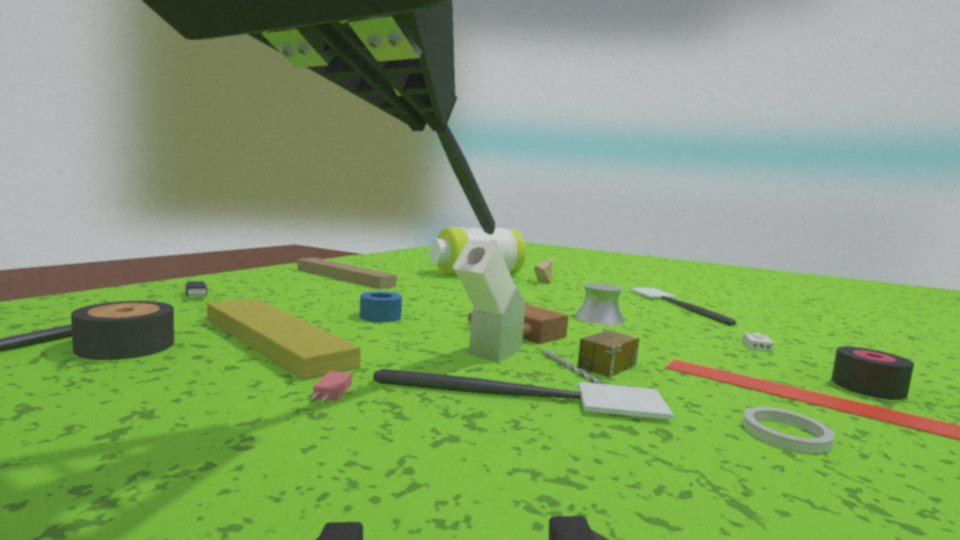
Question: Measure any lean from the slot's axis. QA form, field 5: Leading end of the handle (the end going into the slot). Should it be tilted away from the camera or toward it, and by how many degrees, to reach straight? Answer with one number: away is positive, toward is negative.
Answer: -5°
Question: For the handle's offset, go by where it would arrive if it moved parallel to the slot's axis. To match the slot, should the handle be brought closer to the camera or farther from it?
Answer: Closer
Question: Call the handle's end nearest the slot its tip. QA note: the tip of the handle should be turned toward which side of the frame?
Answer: Left
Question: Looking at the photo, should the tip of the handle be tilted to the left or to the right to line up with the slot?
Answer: To the left.
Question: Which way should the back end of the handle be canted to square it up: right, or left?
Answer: It should be canted right.
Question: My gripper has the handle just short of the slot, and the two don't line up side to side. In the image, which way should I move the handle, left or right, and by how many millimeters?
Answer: Left, 13.4 mm
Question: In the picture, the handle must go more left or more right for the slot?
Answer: More left
